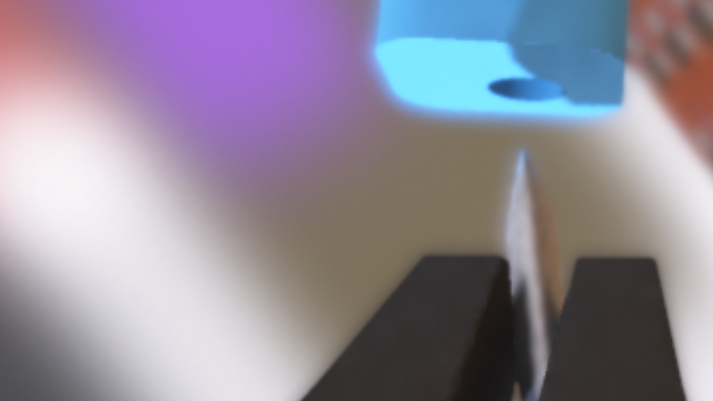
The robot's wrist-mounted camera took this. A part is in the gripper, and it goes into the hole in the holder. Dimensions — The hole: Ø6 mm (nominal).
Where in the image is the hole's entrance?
[526, 89]

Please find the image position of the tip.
[523, 148]

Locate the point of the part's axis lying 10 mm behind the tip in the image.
[535, 283]

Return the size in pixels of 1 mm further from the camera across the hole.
3.9

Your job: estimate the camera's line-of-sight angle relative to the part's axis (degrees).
73°

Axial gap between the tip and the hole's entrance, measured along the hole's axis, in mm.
6.1 mm

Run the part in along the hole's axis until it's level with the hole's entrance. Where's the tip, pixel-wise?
[529, 68]

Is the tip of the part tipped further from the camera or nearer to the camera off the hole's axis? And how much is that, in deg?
further, 2°

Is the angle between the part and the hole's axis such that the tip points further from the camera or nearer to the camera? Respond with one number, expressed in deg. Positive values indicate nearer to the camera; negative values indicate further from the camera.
-2

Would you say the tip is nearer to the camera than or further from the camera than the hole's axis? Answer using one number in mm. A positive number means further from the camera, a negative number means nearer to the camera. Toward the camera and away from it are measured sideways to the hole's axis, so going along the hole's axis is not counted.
-5.2

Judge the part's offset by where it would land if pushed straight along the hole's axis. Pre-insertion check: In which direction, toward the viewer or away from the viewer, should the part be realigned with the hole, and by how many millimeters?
Away from the viewer, 5.2 mm

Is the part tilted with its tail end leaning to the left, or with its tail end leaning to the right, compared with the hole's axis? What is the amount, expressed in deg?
right, 9°
